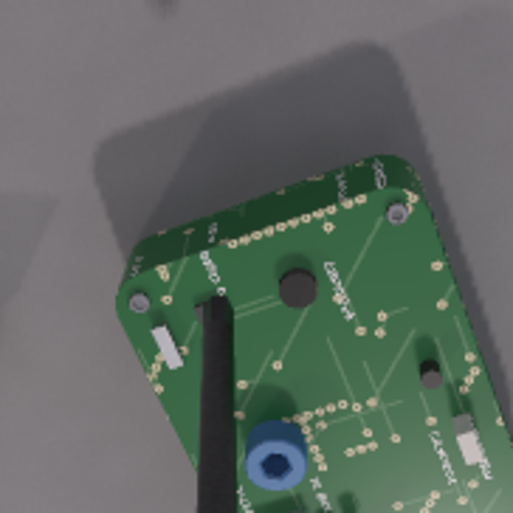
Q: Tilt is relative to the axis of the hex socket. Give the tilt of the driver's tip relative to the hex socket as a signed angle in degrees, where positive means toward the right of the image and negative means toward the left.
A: -3.3°

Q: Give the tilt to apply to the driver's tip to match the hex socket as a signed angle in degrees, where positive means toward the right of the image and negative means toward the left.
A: +3.3°

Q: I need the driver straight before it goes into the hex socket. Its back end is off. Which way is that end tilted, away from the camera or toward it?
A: Toward the camera.

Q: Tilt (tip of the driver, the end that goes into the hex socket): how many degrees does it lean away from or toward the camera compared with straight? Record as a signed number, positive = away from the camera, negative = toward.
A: 1.6°

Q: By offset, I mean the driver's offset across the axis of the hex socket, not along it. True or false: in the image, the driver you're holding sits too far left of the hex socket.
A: True

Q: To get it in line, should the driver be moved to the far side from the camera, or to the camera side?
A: To the far side from the camera, 40.0 mm.
